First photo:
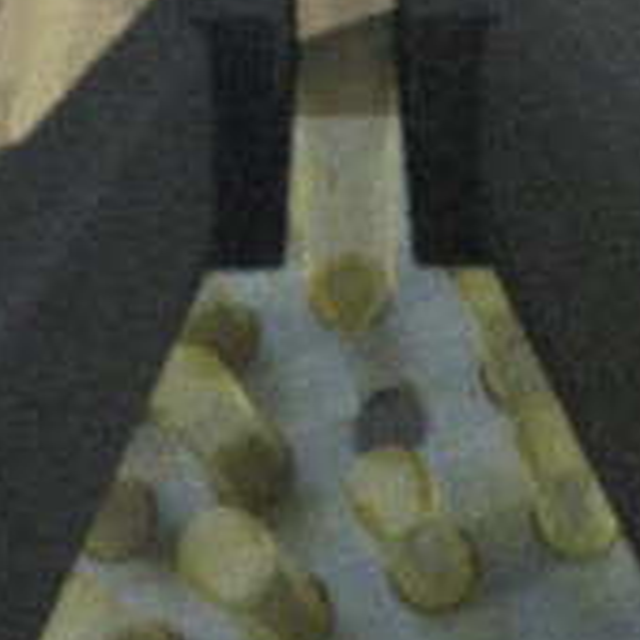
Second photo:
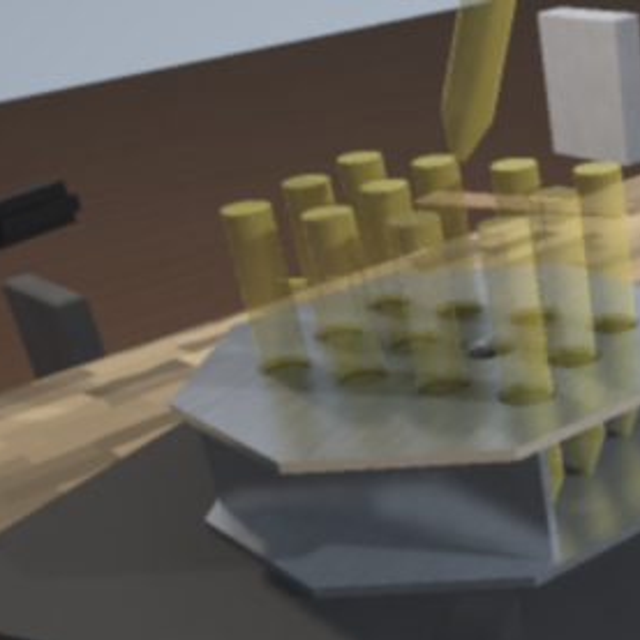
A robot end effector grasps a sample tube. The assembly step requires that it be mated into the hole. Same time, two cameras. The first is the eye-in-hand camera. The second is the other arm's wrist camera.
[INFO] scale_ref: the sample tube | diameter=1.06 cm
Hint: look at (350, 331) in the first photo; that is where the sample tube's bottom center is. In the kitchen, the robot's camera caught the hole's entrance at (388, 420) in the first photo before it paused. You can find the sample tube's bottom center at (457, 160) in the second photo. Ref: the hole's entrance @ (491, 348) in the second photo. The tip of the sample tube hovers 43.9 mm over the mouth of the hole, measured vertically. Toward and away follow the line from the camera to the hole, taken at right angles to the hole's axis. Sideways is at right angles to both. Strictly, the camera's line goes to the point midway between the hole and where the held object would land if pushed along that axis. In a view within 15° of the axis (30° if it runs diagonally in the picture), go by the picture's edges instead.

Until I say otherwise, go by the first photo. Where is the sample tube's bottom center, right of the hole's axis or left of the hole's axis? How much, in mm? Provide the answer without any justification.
0.9 mm right

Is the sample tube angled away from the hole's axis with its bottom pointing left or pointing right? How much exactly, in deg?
17° left

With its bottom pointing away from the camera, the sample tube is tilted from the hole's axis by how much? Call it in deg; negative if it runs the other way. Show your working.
Bottom at (350, 331)
30 mm back along its center line: (347, 157)
If it were straight, that would be at (298, 229)
The difference has a component of 48.8 px away from the camera
At about 7.98 px/mm, that's 48.8 / 7.98 = 6.1 mm
Its tail end leans asin(6.1 / 30) = 12° that way, so its bottom points towards the camera
=> -12

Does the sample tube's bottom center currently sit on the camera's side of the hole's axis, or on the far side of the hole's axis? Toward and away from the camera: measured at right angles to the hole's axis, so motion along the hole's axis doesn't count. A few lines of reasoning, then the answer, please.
The first photo: bottom at (350, 331), hole at (388, 420)
The second photo: bottom at (457, 160), hole at (491, 348)
Let g be the gap along the axis, d the offset away from the first photo's camera, and s the offset to the right in the first photo
s ≈ 0.9 mm
In the first photo it looks 11.5 mm out along the axis: 0.35 g + 0.94 d - 0.01 s = 11.5
In the second photo it looks 39.7 mm out along the axis: 0.94 g + 0.32 d - 0.14 s = 39.7
Solving: g = 43.7 mm, d = -4.0 mm
=> camera's side
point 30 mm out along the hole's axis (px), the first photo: (350, 348)
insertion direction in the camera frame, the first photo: [0.20, 0.58, 0.79]
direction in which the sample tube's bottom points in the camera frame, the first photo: [0.02, 0.81, 0.58]
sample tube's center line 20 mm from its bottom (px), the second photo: (476, 62)
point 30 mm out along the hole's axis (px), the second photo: (470, 220)
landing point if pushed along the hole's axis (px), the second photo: (488, 354)
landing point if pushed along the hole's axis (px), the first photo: (406, 441)

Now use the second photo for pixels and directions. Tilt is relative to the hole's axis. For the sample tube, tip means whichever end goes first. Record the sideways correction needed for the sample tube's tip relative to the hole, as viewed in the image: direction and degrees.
Right, 20°

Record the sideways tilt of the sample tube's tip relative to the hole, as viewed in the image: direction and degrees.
Left, 20°

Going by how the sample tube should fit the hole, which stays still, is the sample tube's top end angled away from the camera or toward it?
The top end is angled 4 degrees away from the camera.

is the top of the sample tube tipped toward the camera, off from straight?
no
